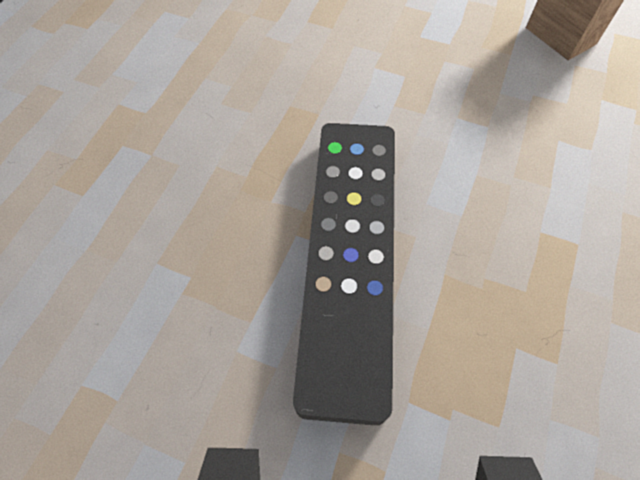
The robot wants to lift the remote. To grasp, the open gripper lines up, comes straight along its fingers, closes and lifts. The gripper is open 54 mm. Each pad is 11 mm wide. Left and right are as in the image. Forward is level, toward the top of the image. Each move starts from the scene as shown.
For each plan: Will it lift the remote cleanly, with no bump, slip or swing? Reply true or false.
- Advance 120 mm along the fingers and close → true
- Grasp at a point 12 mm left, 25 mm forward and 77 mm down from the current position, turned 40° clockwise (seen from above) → false
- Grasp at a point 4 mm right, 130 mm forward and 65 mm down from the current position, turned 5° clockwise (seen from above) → false
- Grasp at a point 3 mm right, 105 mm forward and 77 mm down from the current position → true
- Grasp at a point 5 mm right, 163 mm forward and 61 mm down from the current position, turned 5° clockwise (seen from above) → false
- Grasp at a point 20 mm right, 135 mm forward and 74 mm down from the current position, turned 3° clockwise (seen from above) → false
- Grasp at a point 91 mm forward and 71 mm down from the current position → true
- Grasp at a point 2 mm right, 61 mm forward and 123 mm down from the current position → false
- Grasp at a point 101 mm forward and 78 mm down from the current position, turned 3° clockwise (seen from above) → true
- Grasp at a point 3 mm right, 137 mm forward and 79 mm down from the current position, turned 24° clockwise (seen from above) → false
